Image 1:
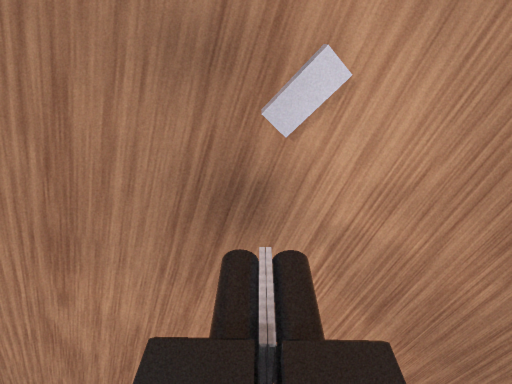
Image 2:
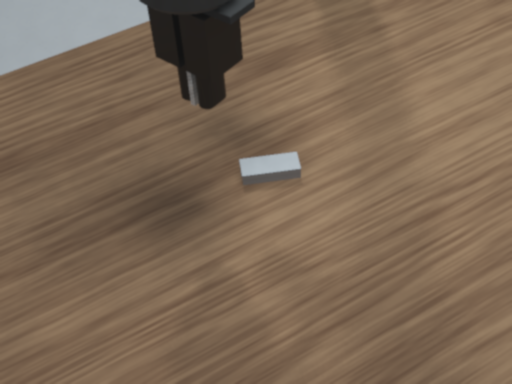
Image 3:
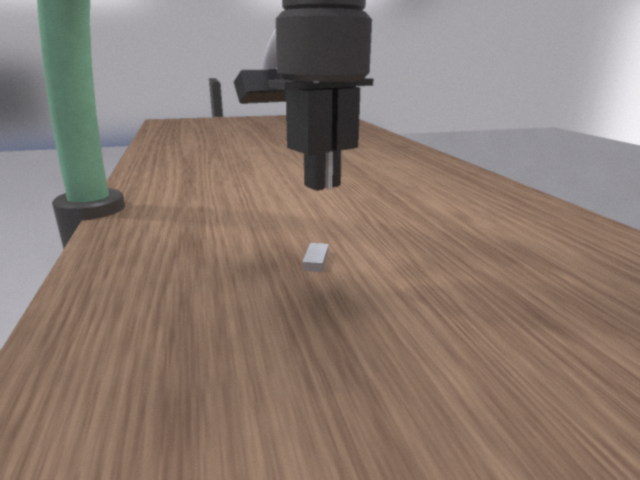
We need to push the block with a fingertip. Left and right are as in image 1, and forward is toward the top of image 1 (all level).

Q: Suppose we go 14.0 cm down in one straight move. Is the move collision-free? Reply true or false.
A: false
